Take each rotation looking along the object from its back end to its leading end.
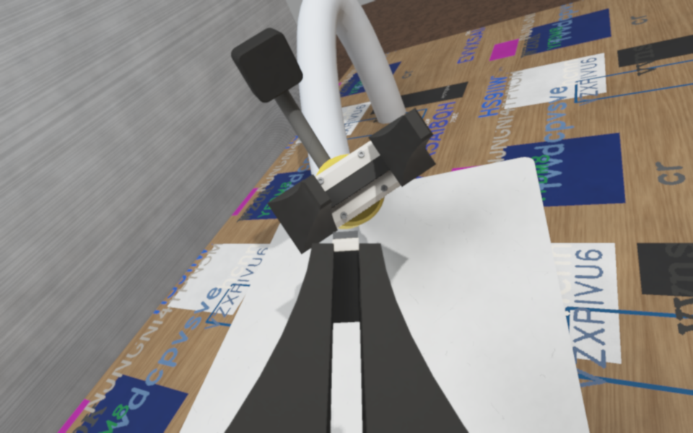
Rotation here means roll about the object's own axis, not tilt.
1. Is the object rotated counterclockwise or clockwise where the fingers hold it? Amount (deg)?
5° counterclockwise
